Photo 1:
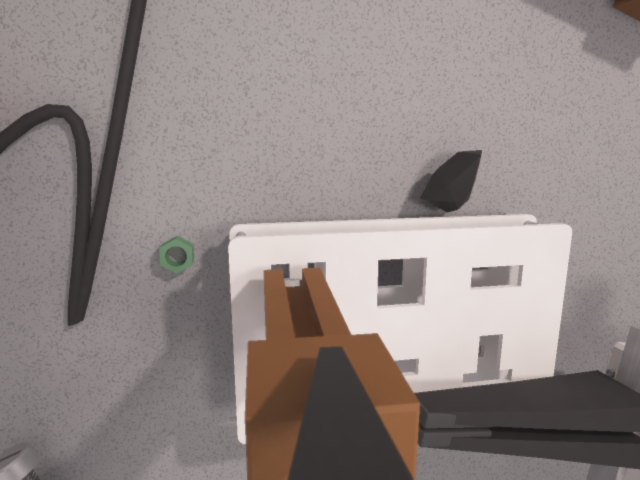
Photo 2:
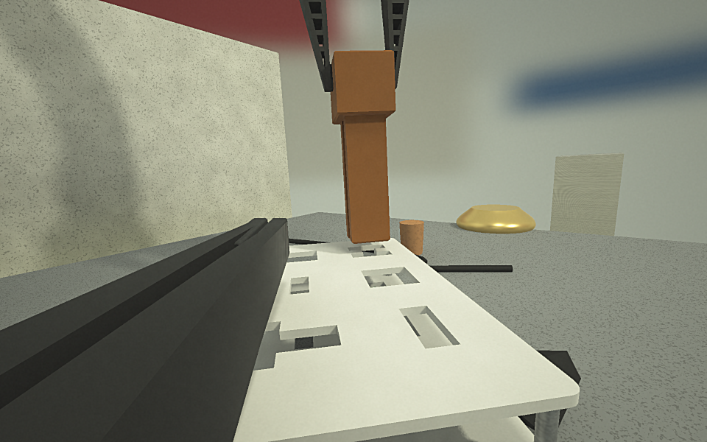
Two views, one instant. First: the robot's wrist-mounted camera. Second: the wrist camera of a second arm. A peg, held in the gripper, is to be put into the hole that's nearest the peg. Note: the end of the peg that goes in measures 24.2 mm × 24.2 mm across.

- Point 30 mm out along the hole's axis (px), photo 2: [367, 205]
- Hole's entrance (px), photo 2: [368, 250]
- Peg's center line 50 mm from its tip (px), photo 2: [363, 162]
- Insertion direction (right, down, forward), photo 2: [0.05, 0.98, 0.19]
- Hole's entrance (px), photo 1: [299, 289]
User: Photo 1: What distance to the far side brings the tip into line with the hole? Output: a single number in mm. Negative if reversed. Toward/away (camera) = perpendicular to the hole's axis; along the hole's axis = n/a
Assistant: 1
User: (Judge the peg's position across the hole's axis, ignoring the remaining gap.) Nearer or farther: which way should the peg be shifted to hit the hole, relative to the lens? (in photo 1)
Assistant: Farther
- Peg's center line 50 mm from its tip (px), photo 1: [303, 347]
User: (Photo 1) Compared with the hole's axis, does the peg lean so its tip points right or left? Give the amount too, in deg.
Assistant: Right, 2 degrees
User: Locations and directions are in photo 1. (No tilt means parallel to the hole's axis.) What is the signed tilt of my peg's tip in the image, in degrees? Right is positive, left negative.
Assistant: 2°
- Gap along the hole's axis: 7 mm
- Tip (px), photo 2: [367, 239]
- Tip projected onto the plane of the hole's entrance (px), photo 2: [367, 249]
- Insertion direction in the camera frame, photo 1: [-0.18, -0.23, 0.96]
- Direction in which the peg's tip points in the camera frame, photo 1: [-0.14, -0.23, 0.96]
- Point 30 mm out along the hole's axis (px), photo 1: [309, 315]
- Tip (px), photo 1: [292, 294]
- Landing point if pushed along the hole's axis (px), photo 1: [290, 289]
